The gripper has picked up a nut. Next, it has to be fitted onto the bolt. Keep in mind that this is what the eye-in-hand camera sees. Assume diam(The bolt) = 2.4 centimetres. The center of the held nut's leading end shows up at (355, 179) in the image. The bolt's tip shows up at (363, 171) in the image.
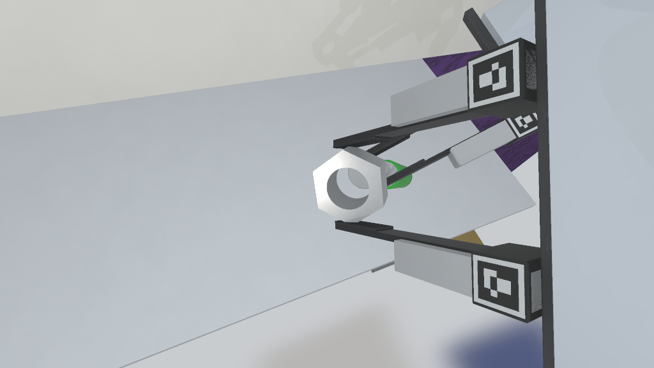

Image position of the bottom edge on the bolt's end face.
(363, 187)
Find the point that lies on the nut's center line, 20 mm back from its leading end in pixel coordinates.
(347, 188)
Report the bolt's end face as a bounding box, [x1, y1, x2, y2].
[348, 155, 379, 187]
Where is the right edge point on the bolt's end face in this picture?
(379, 171)
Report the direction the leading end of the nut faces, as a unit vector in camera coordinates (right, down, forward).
[0.31, -0.27, 0.91]
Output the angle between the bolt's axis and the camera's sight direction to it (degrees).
14.7°
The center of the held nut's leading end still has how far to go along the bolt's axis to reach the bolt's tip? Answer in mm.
Hard to tell when looking along the axis: about 9 to 30 mm. A side view would help.
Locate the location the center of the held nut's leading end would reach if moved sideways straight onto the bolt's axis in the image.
(356, 170)
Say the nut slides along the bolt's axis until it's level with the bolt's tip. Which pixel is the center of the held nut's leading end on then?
(362, 179)
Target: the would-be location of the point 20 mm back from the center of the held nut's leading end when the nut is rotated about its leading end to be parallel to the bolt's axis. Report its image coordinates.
(345, 179)
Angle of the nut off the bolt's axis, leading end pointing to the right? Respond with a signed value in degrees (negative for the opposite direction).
-3.0
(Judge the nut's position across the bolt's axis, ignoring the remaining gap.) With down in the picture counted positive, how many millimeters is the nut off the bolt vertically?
5.5 mm
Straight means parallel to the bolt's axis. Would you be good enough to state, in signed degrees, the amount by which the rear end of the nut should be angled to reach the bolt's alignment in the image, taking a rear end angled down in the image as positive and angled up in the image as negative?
-15.3°
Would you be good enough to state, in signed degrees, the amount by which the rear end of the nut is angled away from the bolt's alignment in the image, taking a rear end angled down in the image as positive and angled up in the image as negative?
+15.3°
